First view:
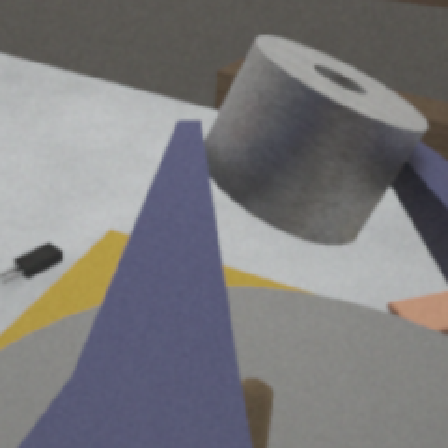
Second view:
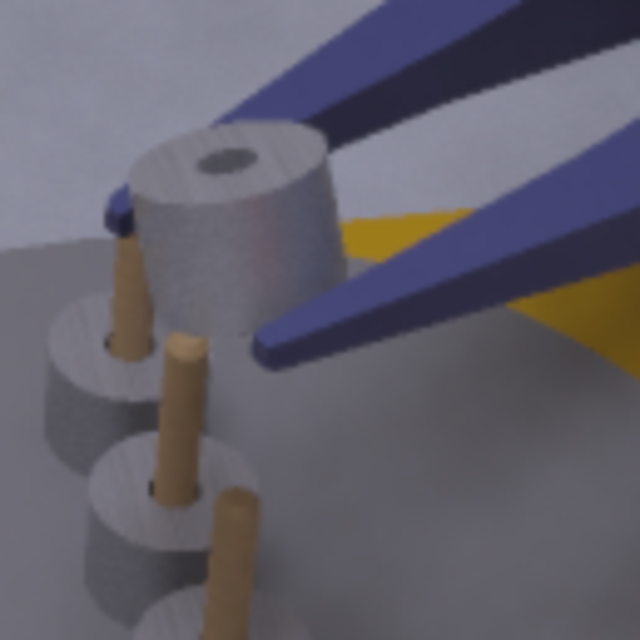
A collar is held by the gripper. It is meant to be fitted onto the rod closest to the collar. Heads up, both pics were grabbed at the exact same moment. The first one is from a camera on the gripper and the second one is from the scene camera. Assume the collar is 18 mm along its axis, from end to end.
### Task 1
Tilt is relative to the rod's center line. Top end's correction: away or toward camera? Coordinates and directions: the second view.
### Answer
toward
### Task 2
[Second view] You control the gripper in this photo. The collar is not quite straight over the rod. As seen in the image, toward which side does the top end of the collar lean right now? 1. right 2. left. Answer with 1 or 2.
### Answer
2
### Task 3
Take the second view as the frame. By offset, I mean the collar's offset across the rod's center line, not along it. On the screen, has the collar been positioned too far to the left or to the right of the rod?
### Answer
It has been positioned too far to the left.
